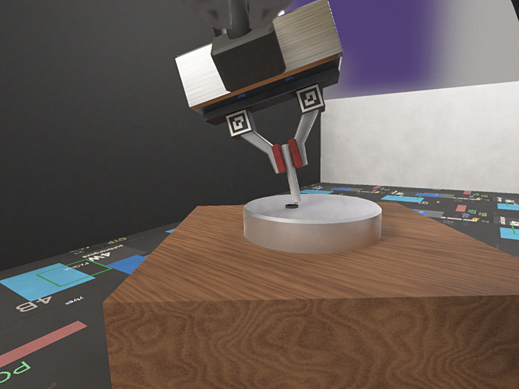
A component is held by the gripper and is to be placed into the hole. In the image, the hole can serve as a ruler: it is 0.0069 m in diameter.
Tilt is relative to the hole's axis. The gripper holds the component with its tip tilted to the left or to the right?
The tip is tilted to the right.
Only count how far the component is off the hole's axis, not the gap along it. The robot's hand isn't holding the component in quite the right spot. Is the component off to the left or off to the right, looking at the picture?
It's off to the right.
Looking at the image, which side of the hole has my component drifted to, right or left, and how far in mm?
Right, 4.2 mm
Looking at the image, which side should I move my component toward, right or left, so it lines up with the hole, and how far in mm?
Left, 4.2 mm
